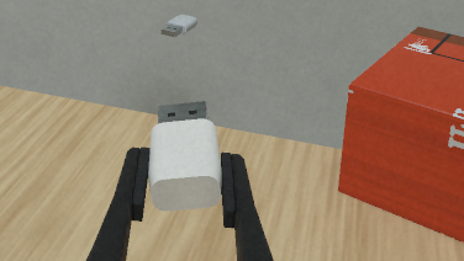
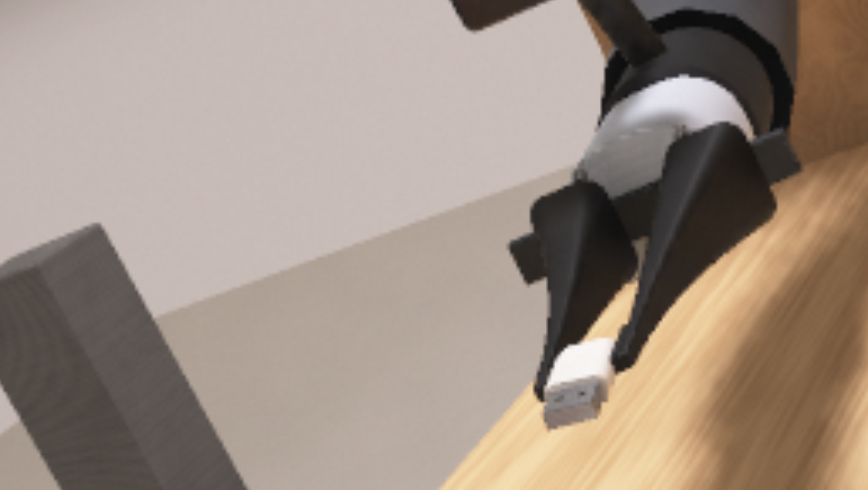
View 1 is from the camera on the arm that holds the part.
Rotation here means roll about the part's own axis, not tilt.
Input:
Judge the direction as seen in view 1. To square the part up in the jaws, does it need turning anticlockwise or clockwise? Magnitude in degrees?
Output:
8.9 degrees clockwise
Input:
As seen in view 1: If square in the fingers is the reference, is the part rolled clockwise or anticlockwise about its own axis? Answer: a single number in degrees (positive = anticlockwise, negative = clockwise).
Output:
8.9
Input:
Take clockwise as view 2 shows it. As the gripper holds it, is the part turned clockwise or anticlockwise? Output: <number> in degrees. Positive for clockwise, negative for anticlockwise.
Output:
8.9
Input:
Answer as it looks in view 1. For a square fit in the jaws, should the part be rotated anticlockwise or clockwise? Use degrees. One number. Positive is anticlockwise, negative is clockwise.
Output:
-8.9
